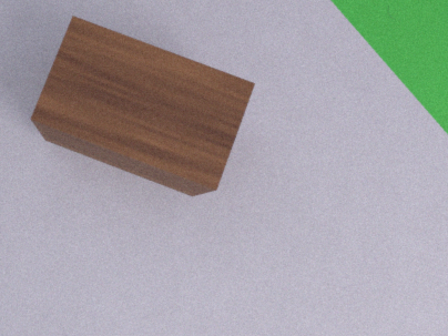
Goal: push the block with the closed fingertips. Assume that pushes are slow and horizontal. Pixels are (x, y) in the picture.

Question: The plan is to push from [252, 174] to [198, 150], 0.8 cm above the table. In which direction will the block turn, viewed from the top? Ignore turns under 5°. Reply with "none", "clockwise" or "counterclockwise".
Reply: none
